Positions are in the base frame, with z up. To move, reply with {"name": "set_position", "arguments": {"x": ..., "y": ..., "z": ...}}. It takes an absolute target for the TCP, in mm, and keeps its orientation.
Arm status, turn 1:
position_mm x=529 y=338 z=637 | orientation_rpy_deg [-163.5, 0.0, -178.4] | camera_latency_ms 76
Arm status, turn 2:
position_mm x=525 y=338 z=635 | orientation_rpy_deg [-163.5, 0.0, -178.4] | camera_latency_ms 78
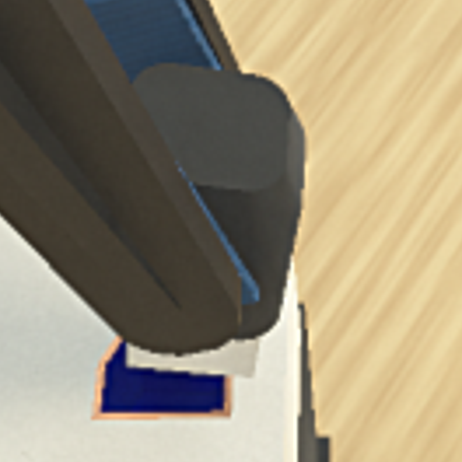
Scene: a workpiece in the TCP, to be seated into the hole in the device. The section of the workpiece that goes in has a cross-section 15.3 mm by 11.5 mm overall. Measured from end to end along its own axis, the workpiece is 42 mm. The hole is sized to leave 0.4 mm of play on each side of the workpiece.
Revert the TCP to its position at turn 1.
{"name": "set_position", "arguments": {"x": 529, "y": 338, "z": 637}}

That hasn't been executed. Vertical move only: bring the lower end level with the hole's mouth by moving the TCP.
{"name": "set_position", "arguments": {"x": 525, "y": 338, "z": 626}}
